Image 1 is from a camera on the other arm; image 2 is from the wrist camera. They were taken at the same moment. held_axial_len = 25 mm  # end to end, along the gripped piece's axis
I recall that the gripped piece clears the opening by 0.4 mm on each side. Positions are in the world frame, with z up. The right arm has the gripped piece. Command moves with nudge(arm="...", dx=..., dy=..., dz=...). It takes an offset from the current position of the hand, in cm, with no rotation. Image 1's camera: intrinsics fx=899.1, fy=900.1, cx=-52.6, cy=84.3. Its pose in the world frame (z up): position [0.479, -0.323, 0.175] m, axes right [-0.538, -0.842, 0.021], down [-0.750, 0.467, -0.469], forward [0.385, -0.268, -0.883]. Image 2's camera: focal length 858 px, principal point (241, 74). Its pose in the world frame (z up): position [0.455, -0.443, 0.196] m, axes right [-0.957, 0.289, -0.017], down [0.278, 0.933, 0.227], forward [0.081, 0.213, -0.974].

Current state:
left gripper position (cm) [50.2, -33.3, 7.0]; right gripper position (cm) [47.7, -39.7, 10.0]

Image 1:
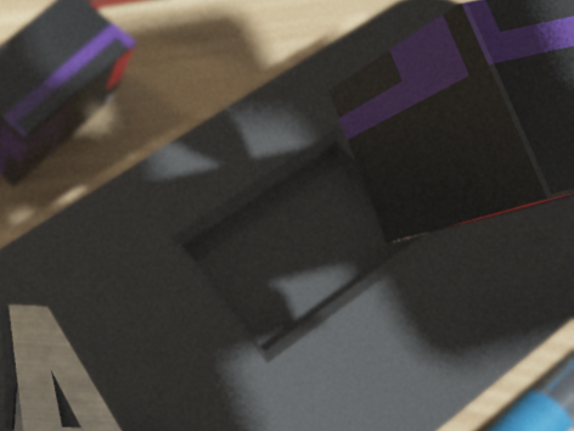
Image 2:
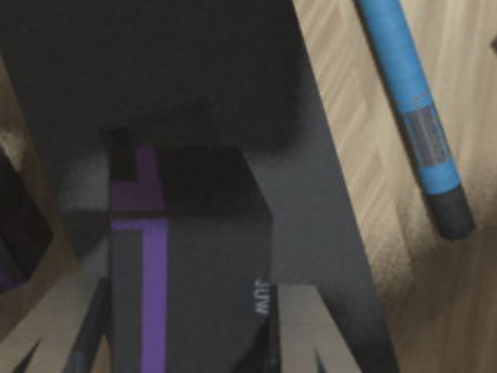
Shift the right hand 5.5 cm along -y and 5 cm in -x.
nudge(arm="right", dx=-5.0, dy=-5.5, dz=0.0)
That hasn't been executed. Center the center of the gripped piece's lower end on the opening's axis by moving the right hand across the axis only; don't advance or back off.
nudge(arm="right", dx=0.3, dy=0.5, dz=0.0)
